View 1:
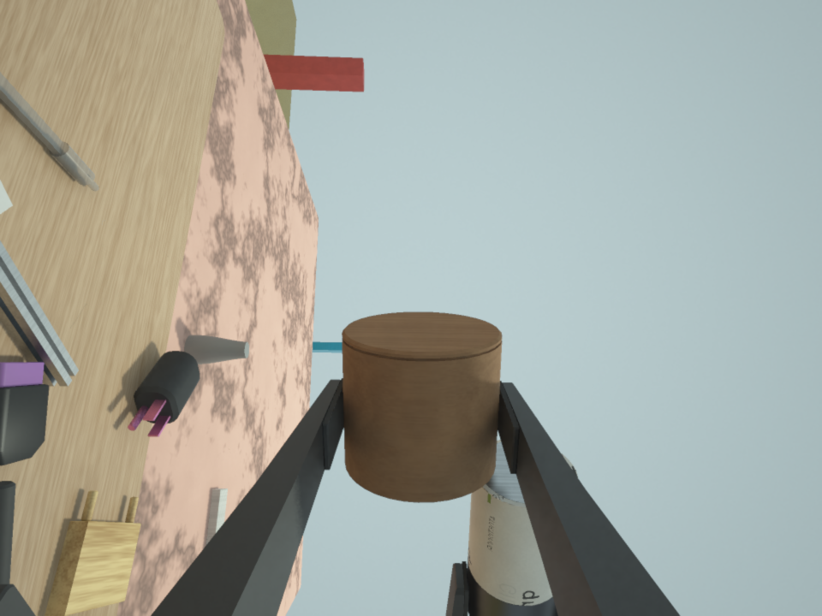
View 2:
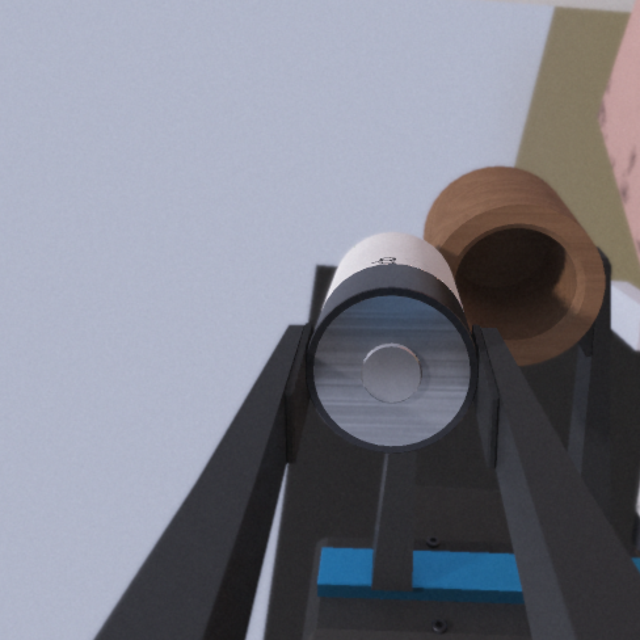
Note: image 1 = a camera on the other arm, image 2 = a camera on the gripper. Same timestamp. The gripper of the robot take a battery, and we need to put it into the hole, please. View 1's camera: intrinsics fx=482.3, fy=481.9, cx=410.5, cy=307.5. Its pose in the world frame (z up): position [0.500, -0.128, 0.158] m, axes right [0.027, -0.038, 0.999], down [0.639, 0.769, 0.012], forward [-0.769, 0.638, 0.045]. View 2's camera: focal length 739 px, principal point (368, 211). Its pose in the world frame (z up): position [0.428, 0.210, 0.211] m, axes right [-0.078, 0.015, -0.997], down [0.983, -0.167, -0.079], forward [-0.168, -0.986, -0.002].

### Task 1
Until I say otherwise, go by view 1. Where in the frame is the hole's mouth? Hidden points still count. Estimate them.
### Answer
(420, 457)
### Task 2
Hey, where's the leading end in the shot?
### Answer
(524, 469)
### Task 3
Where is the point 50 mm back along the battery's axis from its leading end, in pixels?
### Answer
(512, 581)
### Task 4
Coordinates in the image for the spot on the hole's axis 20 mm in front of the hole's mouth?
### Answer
(419, 512)
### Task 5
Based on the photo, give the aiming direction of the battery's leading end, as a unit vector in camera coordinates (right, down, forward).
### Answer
[0.00, -0.93, -0.37]
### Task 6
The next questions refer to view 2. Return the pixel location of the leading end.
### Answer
(393, 291)
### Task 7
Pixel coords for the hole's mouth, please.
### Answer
(516, 288)
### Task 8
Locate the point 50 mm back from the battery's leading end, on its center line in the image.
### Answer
(392, 352)
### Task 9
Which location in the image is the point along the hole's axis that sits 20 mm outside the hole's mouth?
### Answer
(528, 320)
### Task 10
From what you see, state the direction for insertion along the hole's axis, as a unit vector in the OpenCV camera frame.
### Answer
[0.03, -0.30, 0.95]
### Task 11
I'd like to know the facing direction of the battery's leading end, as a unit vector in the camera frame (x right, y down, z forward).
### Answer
[0.04, -0.14, 0.99]
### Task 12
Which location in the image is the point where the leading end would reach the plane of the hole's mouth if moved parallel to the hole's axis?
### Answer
(393, 287)
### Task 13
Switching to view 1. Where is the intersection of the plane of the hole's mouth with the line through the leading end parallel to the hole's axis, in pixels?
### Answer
(525, 460)
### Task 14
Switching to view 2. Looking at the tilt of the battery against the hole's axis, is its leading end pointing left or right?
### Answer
left
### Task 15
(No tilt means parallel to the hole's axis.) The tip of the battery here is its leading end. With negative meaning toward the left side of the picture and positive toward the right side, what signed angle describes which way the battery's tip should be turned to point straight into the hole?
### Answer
+2°
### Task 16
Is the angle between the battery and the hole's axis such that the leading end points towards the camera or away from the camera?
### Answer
away
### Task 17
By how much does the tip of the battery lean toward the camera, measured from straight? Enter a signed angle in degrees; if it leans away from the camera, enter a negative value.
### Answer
-9°
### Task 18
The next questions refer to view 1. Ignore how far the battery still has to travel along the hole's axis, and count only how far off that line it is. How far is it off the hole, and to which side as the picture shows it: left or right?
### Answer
33.3 mm to the right
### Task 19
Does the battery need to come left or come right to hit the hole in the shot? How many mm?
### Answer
Left, 33.3 mm
